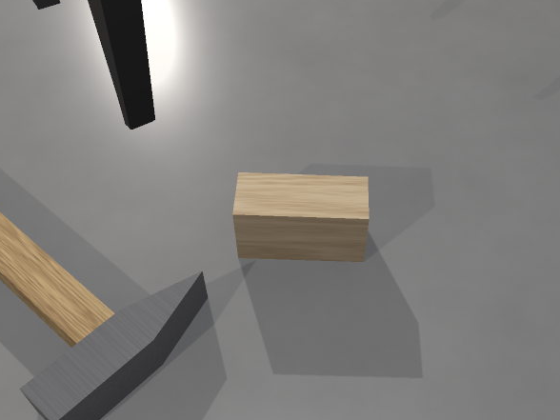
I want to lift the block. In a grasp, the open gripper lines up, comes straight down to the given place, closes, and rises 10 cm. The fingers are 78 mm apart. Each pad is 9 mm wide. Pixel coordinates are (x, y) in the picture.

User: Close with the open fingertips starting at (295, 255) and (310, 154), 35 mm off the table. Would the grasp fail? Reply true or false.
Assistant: false
